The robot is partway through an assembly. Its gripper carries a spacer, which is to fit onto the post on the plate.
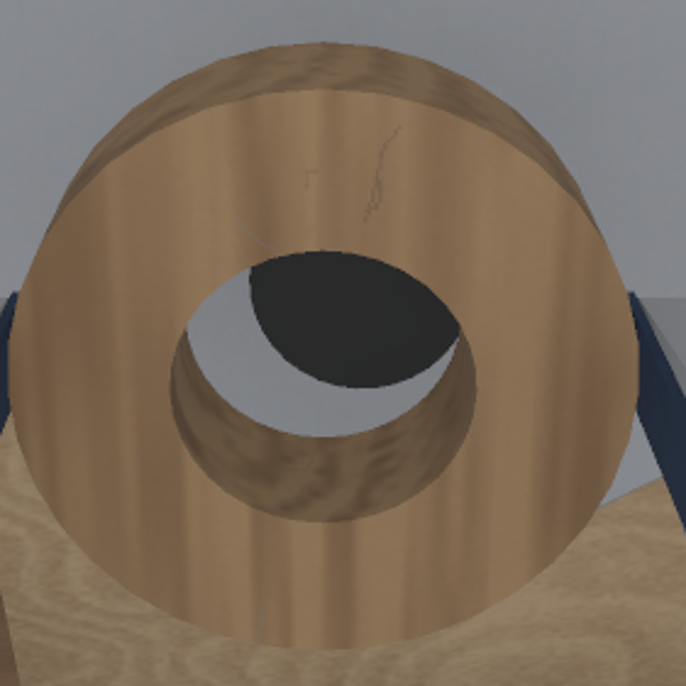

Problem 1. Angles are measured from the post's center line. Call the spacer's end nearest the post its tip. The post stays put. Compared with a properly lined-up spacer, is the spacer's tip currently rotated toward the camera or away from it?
The tip is rotated 6° toward the camera.

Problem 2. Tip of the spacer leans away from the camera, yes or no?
No

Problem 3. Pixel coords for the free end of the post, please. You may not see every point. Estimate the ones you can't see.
[361, 283]

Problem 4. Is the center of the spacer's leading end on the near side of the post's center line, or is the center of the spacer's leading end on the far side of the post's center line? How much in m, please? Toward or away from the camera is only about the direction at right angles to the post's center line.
0.002 m to the far side

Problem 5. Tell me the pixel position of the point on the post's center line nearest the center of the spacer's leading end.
[360, 299]

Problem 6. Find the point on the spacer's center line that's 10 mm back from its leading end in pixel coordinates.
[323, 370]

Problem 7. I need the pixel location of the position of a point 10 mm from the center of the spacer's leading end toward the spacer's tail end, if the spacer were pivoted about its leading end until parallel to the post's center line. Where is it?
[318, 357]

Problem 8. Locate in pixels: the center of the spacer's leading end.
[323, 316]

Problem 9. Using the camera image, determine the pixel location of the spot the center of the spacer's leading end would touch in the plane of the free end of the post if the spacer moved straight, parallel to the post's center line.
[325, 299]

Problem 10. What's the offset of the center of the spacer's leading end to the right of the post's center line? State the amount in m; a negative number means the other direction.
-0.003

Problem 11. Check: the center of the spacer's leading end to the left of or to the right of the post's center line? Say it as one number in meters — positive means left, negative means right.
0.003

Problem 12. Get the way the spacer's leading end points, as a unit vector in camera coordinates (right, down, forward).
[0.00, -0.36, 0.93]

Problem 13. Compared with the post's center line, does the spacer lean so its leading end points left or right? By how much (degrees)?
3° left

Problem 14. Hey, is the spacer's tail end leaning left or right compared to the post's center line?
right

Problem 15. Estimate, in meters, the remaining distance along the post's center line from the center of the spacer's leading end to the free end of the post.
0.005 m

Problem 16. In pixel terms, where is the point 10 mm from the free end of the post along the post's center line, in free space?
[359, 320]

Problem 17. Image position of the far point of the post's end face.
[352, 388]
